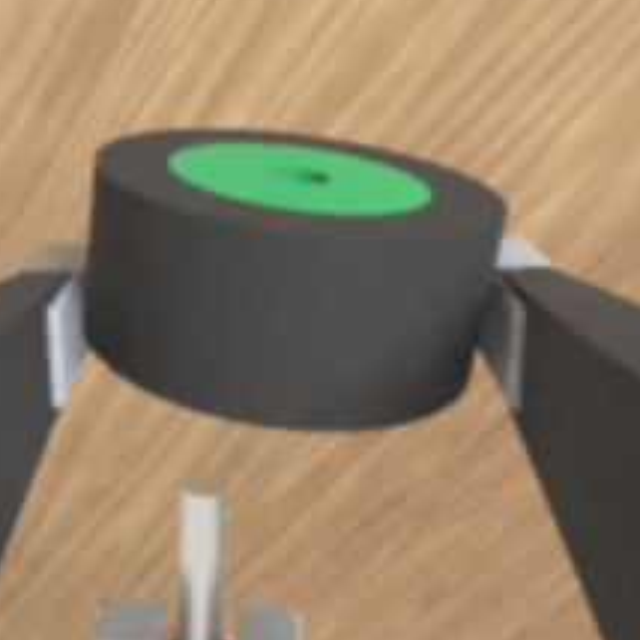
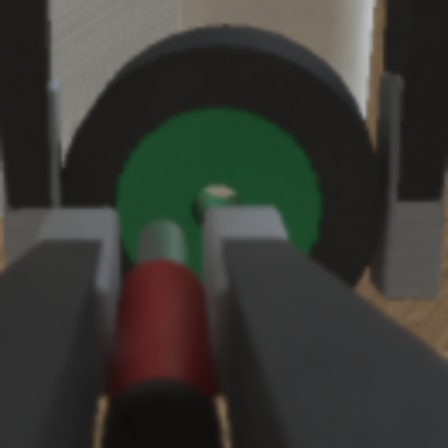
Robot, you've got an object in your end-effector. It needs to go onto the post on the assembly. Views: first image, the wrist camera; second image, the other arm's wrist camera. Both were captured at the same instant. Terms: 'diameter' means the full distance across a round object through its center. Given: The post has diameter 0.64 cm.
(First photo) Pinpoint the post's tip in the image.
[203, 485]
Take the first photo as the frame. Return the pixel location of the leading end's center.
[273, 344]
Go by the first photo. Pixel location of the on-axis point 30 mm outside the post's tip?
[210, 266]
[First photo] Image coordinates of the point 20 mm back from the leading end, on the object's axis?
[296, 190]
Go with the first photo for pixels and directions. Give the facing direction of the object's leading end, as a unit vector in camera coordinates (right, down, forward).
[-0.10, 0.92, 0.38]
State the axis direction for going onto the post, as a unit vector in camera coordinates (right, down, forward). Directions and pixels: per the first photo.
[-0.02, 0.94, 0.33]
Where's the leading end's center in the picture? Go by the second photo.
[216, 210]
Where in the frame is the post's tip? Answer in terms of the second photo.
[161, 242]
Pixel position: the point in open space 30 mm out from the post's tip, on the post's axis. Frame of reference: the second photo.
[161, 194]
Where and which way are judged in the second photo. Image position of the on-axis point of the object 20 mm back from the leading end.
[222, 177]
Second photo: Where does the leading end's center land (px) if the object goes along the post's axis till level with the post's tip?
[223, 244]
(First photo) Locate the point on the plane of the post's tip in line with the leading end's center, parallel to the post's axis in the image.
[266, 487]
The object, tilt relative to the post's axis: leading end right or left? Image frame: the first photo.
left
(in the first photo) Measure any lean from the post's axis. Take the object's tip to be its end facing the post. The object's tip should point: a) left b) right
b
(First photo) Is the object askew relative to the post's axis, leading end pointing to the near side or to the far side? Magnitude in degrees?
far side, 3°
